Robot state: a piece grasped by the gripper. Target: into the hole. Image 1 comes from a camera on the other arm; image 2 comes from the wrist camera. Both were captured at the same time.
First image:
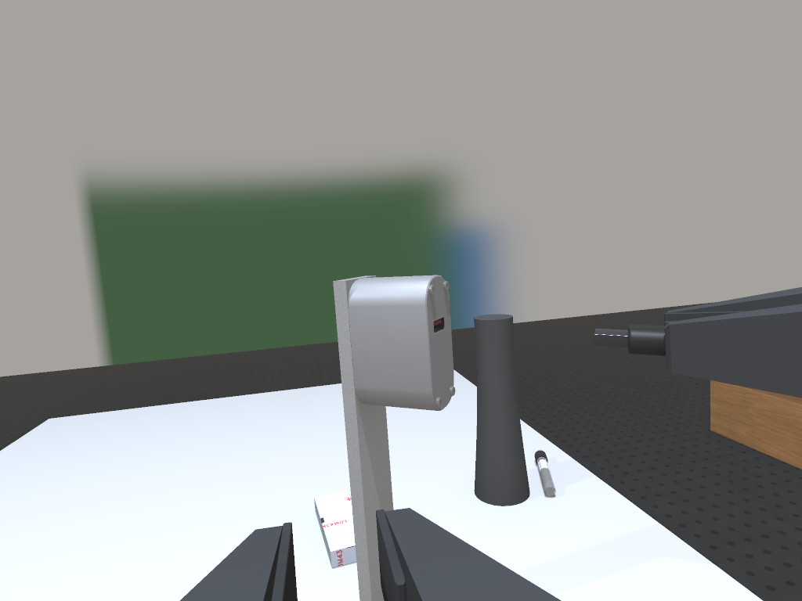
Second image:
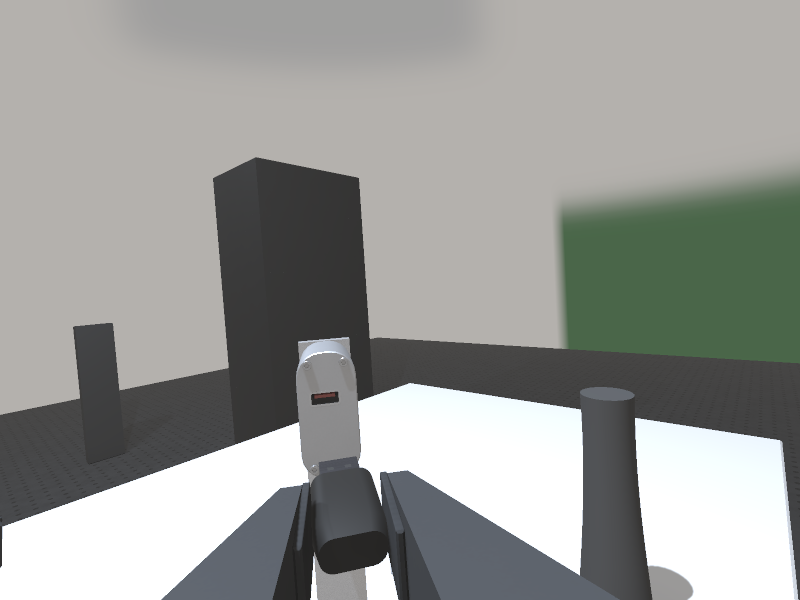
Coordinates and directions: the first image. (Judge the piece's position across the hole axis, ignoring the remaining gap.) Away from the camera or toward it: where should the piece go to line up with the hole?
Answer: Toward it

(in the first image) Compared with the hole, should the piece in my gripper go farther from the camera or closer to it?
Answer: It should go closer to the camera.

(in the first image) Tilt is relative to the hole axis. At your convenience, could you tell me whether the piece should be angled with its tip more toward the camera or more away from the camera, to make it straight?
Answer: Away

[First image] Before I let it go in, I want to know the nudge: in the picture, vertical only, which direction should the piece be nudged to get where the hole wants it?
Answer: Up

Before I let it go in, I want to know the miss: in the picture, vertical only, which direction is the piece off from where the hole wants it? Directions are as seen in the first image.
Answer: Down

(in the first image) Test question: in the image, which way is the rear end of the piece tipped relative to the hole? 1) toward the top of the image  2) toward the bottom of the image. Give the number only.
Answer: 2

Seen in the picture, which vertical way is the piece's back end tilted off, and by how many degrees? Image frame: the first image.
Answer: Down, 2.4°
